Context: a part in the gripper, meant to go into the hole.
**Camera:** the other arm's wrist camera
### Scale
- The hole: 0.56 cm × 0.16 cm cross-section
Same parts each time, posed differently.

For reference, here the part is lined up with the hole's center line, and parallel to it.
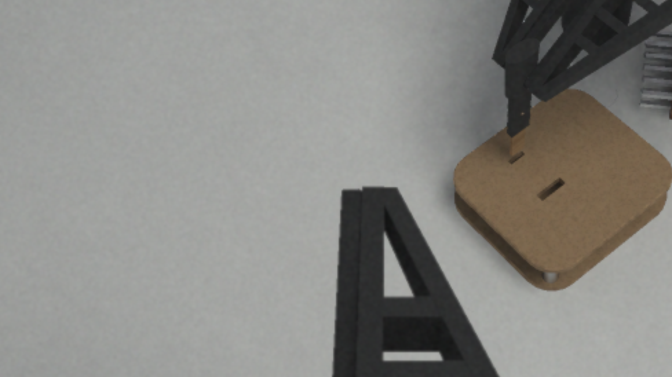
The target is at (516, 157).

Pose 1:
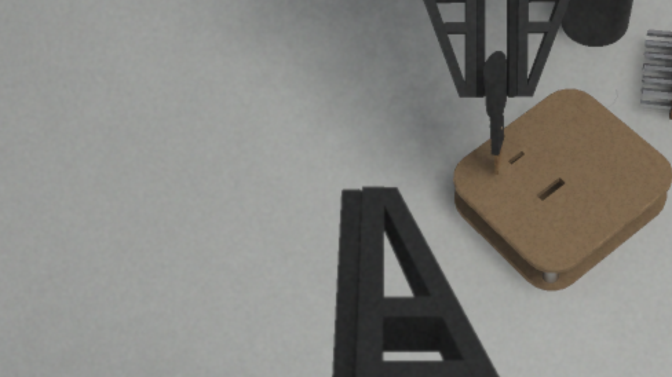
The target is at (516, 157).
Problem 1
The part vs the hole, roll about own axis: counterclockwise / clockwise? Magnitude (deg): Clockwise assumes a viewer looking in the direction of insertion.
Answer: counterclockwise, 35 degrees
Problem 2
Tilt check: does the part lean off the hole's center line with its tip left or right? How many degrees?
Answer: right, 2 degrees
